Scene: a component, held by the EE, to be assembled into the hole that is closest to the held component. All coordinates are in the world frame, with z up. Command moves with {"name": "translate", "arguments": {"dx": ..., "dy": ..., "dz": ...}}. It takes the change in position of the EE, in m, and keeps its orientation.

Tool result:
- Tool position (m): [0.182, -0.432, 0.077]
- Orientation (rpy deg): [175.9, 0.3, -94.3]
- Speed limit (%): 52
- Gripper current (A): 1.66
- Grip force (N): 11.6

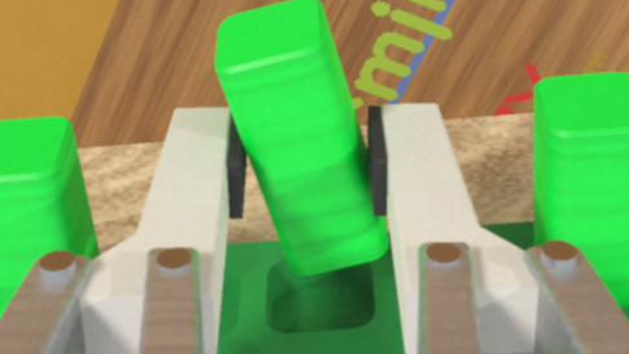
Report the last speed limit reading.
52%

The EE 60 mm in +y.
{"name": "translate", "arguments": {"dx": 0.000, "dy": 0.060, "dz": 0.000}}
